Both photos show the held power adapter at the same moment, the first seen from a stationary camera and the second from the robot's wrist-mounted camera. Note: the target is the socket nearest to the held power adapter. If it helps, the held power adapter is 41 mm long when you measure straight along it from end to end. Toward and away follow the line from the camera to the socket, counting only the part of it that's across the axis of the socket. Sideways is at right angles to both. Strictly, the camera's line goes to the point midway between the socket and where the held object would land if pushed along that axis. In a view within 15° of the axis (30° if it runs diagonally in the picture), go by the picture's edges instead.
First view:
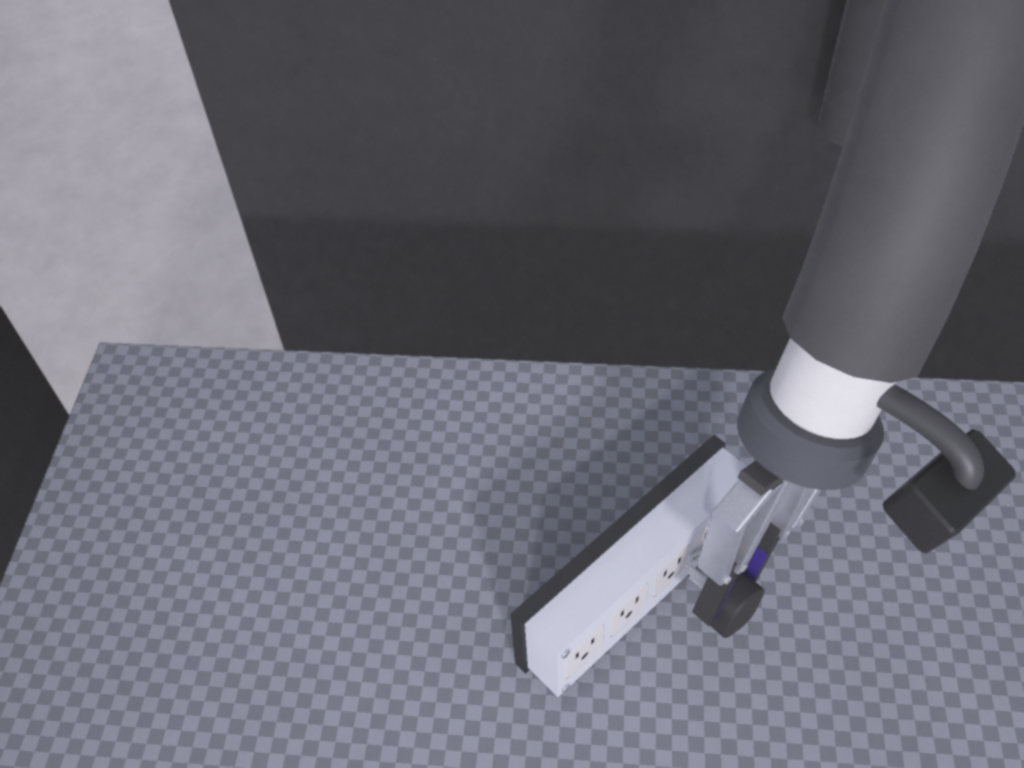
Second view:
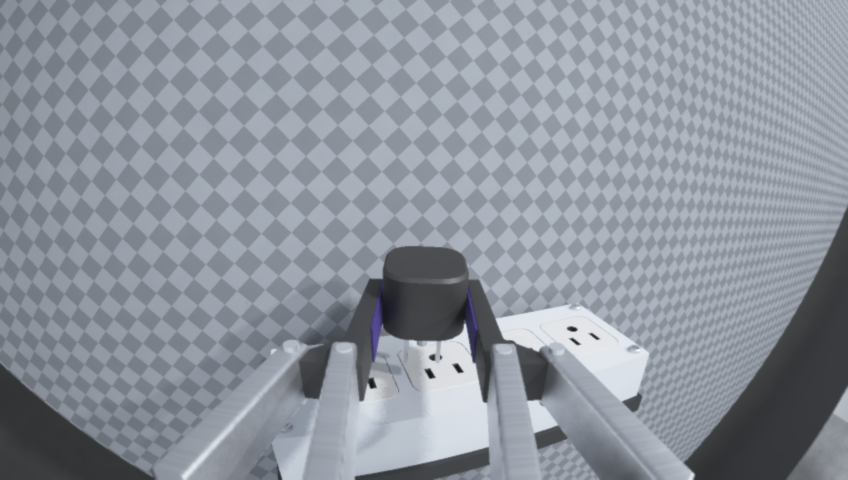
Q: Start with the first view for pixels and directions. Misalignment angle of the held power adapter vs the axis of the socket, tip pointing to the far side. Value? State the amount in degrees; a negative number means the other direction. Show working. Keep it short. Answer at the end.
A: If it were straight, the held power adapter would be seen about 76° from end-on
It's seen about 74° from end-on
Its rear end leans 76 - 74 = 2° to the near side, so its tip points to the far side
Answer: 2
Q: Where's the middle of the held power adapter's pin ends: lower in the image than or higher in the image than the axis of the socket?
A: higher
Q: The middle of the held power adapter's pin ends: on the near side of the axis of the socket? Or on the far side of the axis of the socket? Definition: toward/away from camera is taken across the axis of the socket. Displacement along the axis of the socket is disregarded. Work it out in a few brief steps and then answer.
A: The first view: tip at (693, 569), socket at (671, 570)
The second view: tip at (421, 352), socket at (440, 364)
Let g be the gap along the axis, d the offset away from the first view's camera, and s the offset downward in the first view
s ≈ -9.1 mm
In the first view it looks 9.6 mm out along the axis: 0.97 g + 0.26 d = 9.6
In the second view it looks -7.7 mm across the axis (right is positive): -0.71 d + 0.71 s = -7.7
Solving: g = 9.4 mm, d = 1.7 mm
Answer: far side
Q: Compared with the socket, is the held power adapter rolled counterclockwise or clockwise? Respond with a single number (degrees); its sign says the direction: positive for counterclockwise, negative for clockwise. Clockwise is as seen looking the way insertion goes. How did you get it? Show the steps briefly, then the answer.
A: Across its tip, its midline runs from (686, 575) to (700, 564)
Matched to the socket, that would run from (685, 577) to (701, 562)
So it's rolled about 18° clockwise
Answer: -18
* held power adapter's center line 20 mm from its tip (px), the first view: (718, 591)
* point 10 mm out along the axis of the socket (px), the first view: (684, 581)
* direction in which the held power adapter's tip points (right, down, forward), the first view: [-0.66, -0.56, 0.50]
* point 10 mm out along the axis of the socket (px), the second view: (440, 345)
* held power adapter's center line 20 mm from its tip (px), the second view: (423, 309)
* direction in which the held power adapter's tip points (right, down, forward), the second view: [-0.04, 0.95, 0.32]
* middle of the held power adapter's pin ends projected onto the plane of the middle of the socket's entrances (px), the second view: (421, 370)
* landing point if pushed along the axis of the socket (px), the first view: (681, 559)
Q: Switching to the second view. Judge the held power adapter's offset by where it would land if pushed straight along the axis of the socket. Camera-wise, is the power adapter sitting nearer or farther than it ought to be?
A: nearer
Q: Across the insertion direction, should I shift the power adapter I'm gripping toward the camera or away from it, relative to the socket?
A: I should shift it away from the camera.
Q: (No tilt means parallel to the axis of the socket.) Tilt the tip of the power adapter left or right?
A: Right
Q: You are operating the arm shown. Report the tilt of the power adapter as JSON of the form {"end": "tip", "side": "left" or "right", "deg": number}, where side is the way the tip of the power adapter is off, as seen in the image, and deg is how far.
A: {"end": "tip", "side": "left", "deg": 2}
